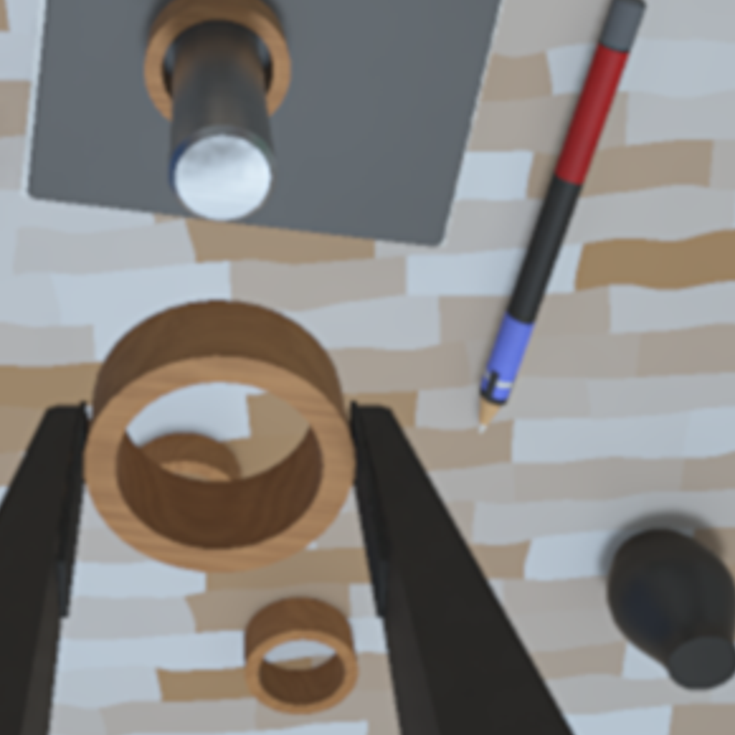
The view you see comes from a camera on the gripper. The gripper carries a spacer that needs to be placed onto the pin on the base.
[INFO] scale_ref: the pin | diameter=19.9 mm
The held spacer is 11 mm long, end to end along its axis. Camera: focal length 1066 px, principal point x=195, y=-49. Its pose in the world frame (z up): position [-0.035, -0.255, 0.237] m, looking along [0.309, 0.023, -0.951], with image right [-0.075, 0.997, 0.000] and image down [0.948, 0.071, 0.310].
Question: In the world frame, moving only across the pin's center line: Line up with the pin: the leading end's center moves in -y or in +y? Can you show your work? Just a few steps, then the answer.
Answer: Move right ≈ 2.1 mm, along [-0.11, 0.99, 0.00]
Move away from the camera ≈ 0.0 mm, along [0.99, 0.11, 0.00]
y: 2.1 × 0.99 + 0.0 × 0.11 = 2.1 mm
Answer: +y

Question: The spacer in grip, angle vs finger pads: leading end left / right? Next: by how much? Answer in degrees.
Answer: 0°

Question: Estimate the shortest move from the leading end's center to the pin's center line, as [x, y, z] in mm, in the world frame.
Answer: [-0.2, 2.1, 0.0]

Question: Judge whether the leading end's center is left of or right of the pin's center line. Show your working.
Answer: Leading end at x=217, y=403, pin at x=222, y=178
Gap along the axis ≈ 57.3 mm
Pushed straight on, it lands at x=211, y=178
Its miss has a component of 11.5 px left
Scale that way ≈ 5.52 px/mm
Offset = 11.5 / 5.52 = 2.1 mm
Answer: Left

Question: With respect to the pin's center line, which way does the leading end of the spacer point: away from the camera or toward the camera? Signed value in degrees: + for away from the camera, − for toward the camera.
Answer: 0

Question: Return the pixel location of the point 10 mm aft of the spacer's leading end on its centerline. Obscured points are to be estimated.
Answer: x=219, y=462

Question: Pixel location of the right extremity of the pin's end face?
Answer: x=269, y=176

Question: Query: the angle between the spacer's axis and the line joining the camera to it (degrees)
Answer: 41°

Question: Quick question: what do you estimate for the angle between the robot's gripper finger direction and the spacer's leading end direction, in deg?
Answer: 0°

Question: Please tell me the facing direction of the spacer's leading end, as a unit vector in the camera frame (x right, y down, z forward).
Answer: [0.00, -0.31, 0.95]

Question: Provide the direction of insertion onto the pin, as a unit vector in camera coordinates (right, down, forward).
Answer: [0.00, -0.31, 0.95]

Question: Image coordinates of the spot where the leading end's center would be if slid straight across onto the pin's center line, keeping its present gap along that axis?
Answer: x=233, y=403

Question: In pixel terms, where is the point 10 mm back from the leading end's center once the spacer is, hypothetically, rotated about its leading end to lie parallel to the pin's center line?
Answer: x=219, y=462

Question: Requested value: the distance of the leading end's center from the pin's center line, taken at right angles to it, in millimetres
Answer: 2.1 mm

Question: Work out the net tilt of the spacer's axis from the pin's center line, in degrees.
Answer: 0°
